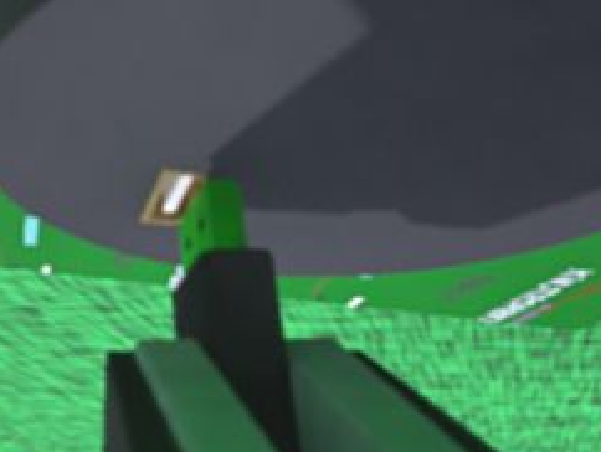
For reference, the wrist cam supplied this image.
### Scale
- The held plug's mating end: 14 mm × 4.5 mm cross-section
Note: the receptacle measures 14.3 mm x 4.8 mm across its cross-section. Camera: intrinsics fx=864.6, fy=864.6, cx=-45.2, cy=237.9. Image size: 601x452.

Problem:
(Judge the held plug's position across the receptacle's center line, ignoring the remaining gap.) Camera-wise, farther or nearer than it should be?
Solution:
Nearer
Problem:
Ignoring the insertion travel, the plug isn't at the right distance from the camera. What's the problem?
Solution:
It's too close to the camera.
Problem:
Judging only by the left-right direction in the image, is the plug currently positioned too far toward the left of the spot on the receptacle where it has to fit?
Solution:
No
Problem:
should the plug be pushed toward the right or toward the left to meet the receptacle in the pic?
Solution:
toward the left
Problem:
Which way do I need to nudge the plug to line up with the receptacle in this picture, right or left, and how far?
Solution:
Left, 3.9 mm
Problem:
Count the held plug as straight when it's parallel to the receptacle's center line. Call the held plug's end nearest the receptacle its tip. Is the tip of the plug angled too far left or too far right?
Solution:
Too far left
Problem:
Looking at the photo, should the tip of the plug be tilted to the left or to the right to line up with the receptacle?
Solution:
To the right.
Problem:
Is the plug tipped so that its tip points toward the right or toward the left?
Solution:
Its tip points toward the left.
